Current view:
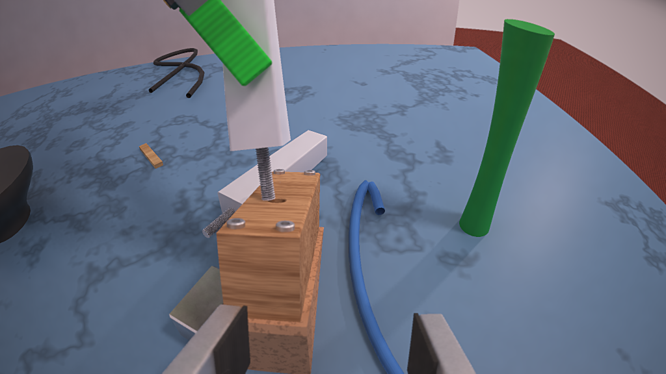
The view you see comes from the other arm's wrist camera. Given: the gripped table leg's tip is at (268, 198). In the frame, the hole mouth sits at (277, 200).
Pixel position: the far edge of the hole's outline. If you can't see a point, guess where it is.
(277, 197)
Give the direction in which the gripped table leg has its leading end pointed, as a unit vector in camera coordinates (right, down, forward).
[0.09, 0.97, 0.23]
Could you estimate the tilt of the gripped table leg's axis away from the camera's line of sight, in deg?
76°
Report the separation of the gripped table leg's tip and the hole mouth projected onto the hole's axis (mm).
0.5 mm
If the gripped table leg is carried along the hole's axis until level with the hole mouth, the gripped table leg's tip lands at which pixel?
(268, 200)
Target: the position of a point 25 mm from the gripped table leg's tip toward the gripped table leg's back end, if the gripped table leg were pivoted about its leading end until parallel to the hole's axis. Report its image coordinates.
(268, 140)
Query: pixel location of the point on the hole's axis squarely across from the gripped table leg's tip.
(277, 199)
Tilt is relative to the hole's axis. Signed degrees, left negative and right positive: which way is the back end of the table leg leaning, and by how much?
-7°
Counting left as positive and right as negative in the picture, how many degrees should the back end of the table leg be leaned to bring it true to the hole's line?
-7°
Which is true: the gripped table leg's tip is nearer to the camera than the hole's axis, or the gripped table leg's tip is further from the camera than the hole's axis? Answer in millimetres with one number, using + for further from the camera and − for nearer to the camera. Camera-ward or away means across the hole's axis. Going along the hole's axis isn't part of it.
0.6
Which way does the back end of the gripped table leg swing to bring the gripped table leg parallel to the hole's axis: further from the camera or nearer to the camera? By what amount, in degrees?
nearer, 2°
